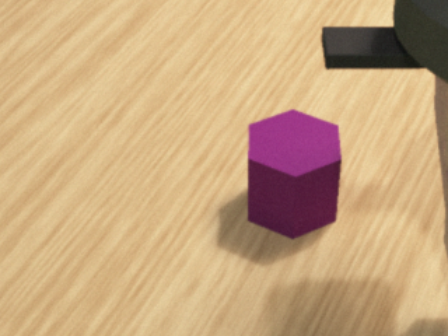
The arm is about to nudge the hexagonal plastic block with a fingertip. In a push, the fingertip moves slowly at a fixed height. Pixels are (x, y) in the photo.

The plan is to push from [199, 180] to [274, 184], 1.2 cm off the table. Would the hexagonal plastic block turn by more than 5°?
No
